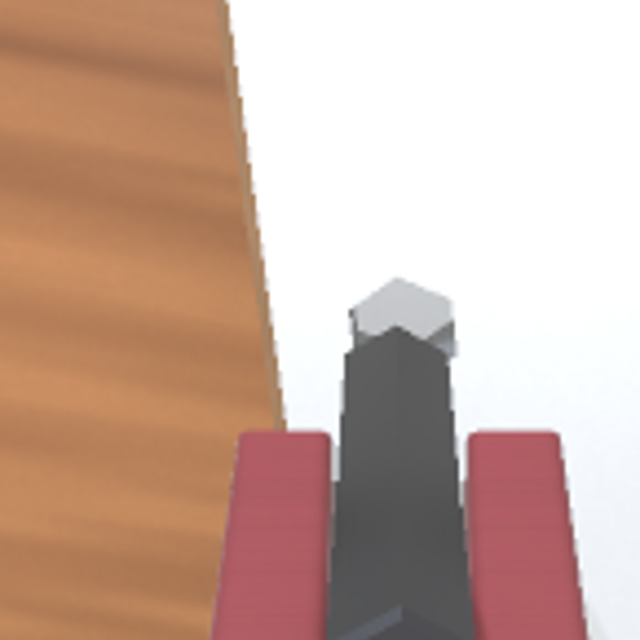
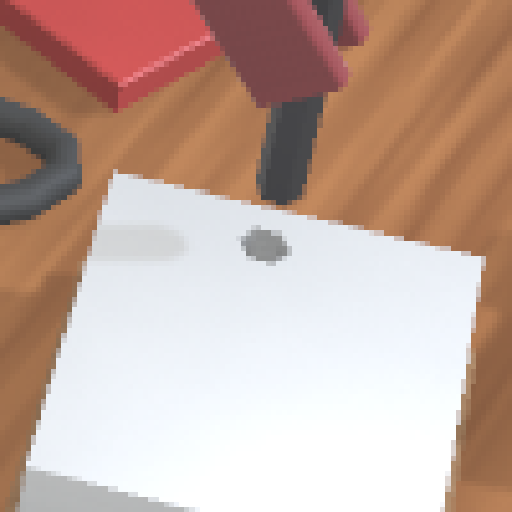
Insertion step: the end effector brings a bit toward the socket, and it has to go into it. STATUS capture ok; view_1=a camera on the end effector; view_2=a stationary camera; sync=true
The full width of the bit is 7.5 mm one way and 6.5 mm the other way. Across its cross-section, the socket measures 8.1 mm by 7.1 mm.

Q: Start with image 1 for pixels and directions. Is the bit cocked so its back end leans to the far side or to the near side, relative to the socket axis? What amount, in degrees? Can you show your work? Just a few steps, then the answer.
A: If it were straight, the bit would be seen about 18° from end-on
It's seen about 18° from end-on
Its back end leans 18 - 18 = 0°
Answer: 0°
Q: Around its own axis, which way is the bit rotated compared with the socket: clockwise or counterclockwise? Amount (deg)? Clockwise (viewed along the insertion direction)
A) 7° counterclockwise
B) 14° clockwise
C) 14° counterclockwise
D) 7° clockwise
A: D
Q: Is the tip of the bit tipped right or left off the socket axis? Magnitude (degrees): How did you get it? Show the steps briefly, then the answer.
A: Tip at (396, 379)
30 mm back along its center line: (398, 563)
If it were straight, that would be at (398, 563)
The difference has a component of 0.0 px left
At about 19.97 px/mm, that's 0.0 / 19.97 = 0.0 mm
Its back end leans asin(0.0 / 30) = 0° that way
Answer: 0°
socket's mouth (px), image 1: (403, 333)
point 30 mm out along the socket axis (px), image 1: (407, 487)
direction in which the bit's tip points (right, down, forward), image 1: [-0.01, -0.30, 0.95]
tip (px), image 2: (278, 191)
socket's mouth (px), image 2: (264, 245)
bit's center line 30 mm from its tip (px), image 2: (310, 43)
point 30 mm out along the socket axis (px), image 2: (295, 102)
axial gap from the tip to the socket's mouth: 11.4 mm
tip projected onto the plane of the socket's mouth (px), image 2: (267, 244)
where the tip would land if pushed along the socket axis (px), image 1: (395, 328)
